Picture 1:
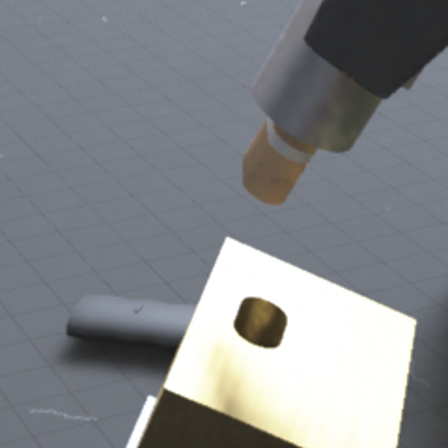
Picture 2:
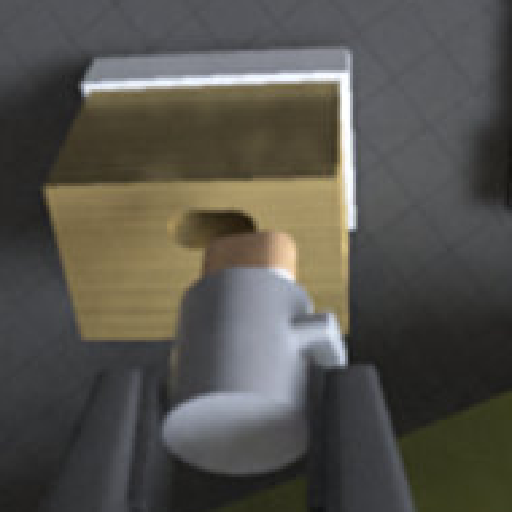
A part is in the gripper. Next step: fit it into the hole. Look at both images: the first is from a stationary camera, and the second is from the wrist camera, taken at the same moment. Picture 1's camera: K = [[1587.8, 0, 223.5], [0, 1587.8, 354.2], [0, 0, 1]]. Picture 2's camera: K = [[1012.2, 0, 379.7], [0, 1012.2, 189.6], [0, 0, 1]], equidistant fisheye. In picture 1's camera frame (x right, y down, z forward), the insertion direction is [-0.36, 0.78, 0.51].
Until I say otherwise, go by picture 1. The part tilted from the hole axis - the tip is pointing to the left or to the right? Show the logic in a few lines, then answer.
Tip at (262, 181)
20 mm back along its center line: (326, 76)
If it were straight, that would be at (311, 69)
The difference has a component of 16.2 px to the right
At about 6.67 px/mm, that's 16.2 / 6.67 = 2.4 mm
Its tail end leans asin(2.4 / 20) = 7° that way, so its tip points to the left
Final answer: Left
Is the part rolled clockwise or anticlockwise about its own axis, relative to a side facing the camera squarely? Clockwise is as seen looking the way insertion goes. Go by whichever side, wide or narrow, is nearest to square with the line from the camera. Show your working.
Across its tip, its midline runs from (242, 171) to (281, 190)
Square to the camera, that would run from (243, 169) to (281, 193)
So it's rolled about 14° anticlockwise
Final answer: Anticlockwise
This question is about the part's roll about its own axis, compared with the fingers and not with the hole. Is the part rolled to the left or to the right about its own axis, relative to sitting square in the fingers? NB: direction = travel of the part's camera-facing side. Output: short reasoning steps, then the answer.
Across its tip, its midline runs from (242, 171) to (281, 190)
Square in the fingers, that would run from (242, 170) to (281, 192)
So it's rolled about 10° to the right
Final answer: Right
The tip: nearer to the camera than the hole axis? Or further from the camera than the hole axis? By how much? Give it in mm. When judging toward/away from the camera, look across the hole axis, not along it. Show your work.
Picture 1: tip at (262, 181), hole at (261, 322)
Picture 2: tip at (249, 250), hole at (213, 230)
Let g be the gap along the axis, d the offset away from picture 1's camera, and s the offset to the right in picture 1
s ≈ -9.0 mm
In picture 1 it looks 19.9 mm out along the axis: 0.88 g + 0.48 d + 0.01 s = 19.9
In picture 2 it looks 6.1 mm across the axis (right is positive): 0.97 d + 0.24 s = 6.1
Solving: g = 18.1 mm, d = 8.5 mm
Final answer: Further, 8.5 mm
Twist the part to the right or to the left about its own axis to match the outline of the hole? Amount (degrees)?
Left, 11°
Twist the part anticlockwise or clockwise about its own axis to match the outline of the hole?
Clockwise
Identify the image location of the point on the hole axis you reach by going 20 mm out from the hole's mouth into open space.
(310, 217)
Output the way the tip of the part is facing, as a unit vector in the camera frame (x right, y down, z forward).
[-0.47, 0.74, 0.48]
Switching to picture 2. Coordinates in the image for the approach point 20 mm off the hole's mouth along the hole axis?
(199, 303)
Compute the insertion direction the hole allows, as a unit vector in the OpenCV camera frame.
[-0.02, -0.55, 0.84]
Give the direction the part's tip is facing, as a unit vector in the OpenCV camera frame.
[-0.04, -0.64, 0.76]
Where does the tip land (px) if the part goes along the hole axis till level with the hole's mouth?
(258, 186)
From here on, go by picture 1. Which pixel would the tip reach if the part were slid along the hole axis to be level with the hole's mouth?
(220, 275)
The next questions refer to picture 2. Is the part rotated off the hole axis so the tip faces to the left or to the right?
Left
